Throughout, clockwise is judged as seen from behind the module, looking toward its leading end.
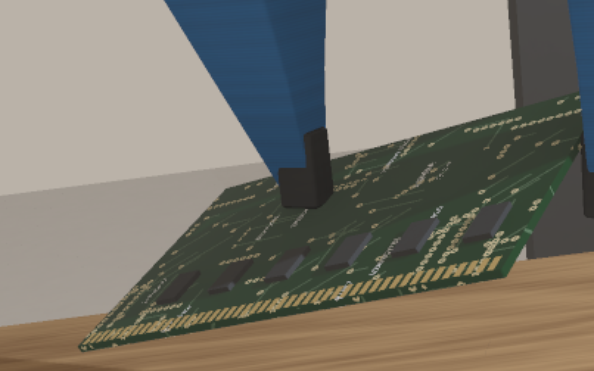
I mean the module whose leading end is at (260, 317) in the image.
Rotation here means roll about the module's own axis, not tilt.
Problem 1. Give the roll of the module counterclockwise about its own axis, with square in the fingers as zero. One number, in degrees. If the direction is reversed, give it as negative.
-14
